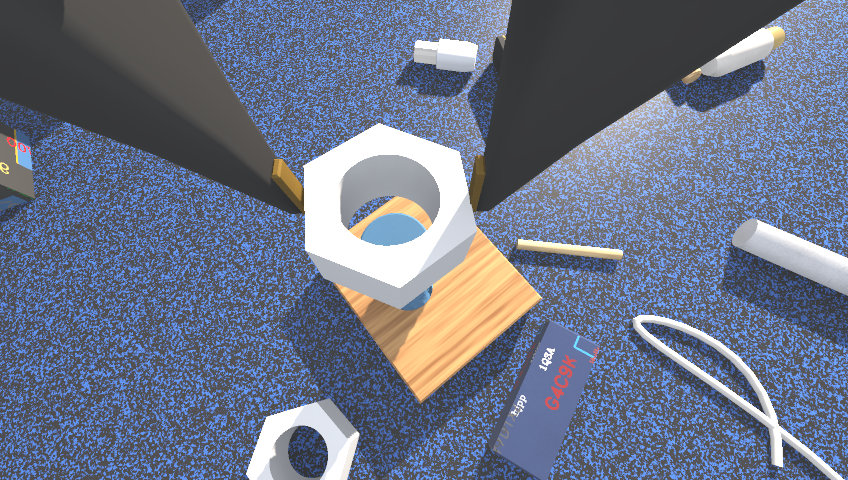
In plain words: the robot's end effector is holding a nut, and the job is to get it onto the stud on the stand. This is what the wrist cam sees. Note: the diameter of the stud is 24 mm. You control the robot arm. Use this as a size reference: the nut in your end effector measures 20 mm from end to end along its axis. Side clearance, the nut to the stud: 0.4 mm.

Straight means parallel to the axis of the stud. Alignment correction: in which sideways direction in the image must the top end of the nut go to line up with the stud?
Left
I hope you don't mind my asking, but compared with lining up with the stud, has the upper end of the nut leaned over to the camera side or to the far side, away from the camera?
Far side
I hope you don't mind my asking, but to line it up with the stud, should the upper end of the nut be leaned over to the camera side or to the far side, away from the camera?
Camera side
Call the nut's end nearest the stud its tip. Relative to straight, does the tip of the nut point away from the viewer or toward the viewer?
toward
